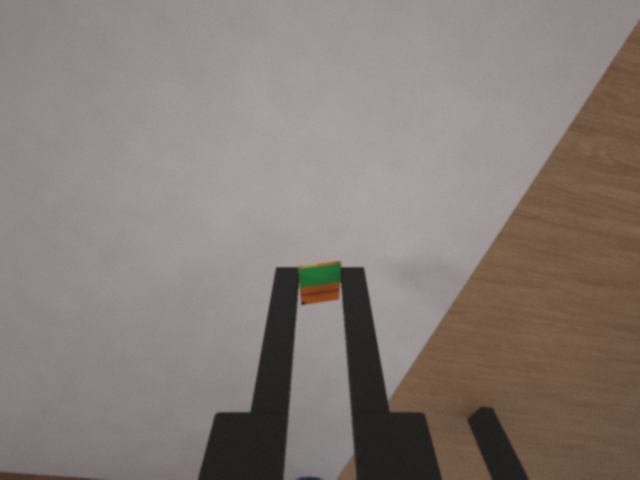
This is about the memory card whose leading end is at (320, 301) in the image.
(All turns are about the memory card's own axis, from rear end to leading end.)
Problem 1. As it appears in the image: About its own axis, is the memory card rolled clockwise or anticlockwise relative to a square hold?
Anticlockwise

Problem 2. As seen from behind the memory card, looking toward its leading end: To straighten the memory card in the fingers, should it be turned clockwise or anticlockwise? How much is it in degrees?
Clockwise, 10°

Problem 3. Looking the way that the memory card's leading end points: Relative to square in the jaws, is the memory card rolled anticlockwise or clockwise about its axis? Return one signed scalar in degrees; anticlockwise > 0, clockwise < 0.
10

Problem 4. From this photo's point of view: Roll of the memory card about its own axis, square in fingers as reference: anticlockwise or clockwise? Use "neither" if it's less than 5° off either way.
Anticlockwise
